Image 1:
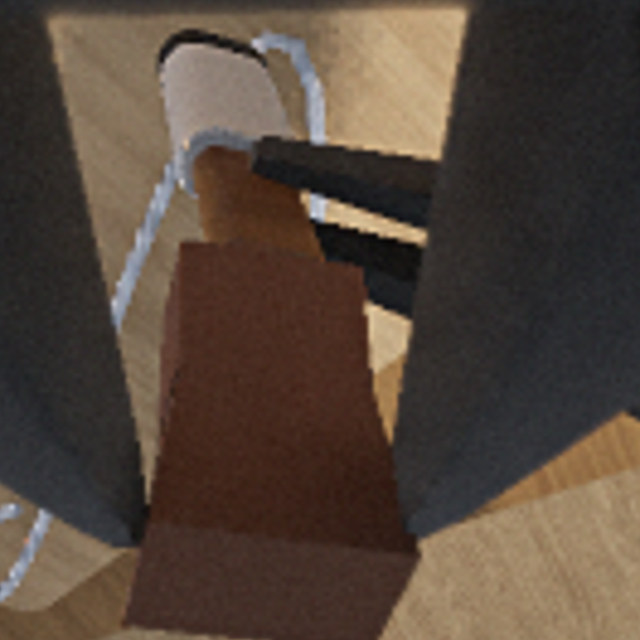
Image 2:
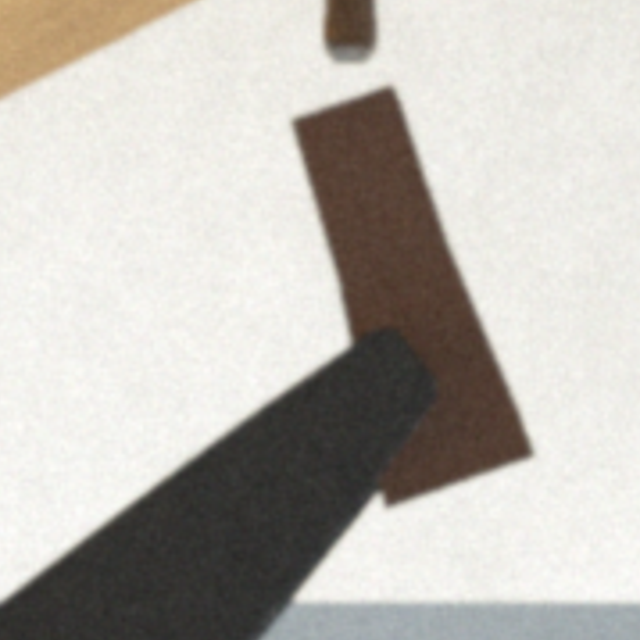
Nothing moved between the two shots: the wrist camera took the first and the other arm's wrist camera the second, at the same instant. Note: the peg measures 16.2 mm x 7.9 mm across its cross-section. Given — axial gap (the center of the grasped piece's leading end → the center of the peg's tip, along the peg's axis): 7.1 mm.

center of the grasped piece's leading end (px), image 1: (261, 295)
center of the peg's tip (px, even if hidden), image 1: (271, 277)
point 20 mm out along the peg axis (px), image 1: (291, 347)
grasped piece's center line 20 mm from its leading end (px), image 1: (263, 410)
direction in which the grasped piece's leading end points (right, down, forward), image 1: [-0.01, -0.76, 0.65]
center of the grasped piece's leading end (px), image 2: (348, 109)
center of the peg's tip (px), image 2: (350, 56)
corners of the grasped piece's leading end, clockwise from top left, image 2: (287, 118), (393, 82), (401, 101), (309, 132)
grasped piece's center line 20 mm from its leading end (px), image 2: (393, 250)
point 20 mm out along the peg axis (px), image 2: (350, 203)
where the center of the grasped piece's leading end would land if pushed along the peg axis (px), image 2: (348, 59)
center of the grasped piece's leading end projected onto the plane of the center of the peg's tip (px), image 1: (255, 271)
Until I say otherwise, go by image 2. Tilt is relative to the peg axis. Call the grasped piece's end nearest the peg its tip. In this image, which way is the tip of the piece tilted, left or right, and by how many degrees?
Left, 18 degrees
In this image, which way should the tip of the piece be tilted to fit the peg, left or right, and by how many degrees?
Right, 18 degrees
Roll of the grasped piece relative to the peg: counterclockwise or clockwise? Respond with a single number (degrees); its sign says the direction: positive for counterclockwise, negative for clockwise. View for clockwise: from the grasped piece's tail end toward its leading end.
6
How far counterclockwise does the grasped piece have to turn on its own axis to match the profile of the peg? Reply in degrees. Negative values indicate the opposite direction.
-6
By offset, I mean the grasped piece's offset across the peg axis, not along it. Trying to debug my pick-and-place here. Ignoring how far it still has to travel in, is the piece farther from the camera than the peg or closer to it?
Farther
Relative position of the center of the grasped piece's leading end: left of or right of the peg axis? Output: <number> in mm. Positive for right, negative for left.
-0.2
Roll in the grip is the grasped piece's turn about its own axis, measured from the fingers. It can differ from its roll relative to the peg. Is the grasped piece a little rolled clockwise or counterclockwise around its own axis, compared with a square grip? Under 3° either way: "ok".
clockwise
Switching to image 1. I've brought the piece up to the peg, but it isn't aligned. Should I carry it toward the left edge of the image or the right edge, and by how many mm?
The right edge, 1.9 mm
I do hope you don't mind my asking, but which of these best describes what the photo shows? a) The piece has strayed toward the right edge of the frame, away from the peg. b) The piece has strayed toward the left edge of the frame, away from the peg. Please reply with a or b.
b
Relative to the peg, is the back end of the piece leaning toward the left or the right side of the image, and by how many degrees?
Toward the left side, 9 degrees
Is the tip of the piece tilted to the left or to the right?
The tip is tilted to the right.
